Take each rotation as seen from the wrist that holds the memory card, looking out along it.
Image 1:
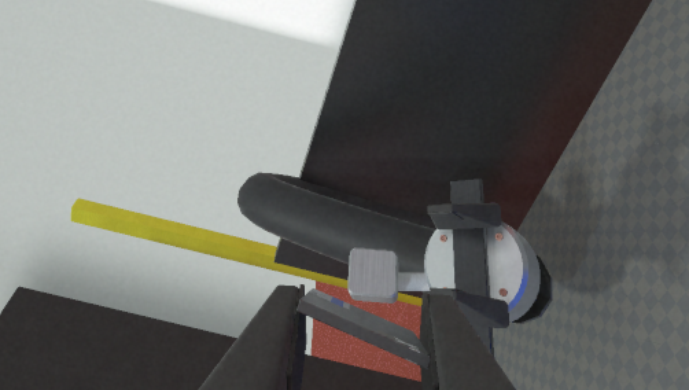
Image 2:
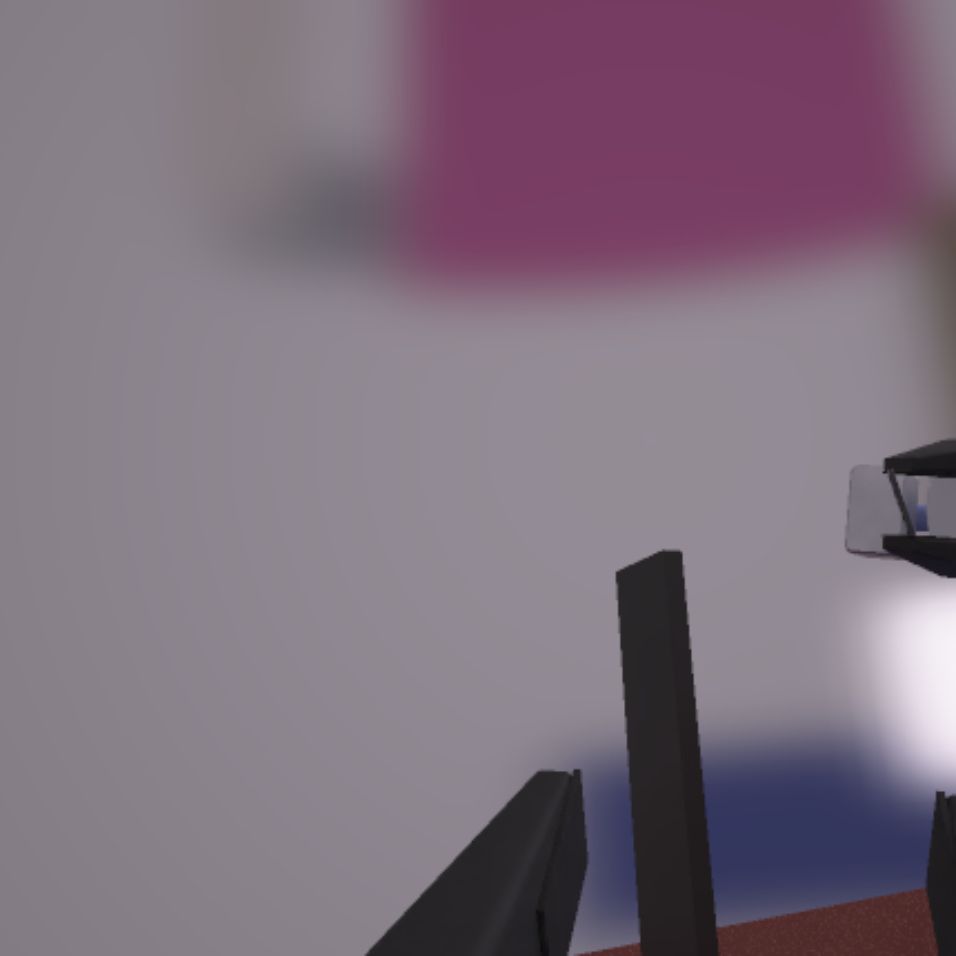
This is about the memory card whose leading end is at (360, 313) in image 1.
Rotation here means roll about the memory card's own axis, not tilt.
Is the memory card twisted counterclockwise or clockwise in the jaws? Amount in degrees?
19° clockwise

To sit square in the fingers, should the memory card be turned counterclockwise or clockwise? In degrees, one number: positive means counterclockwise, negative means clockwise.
19
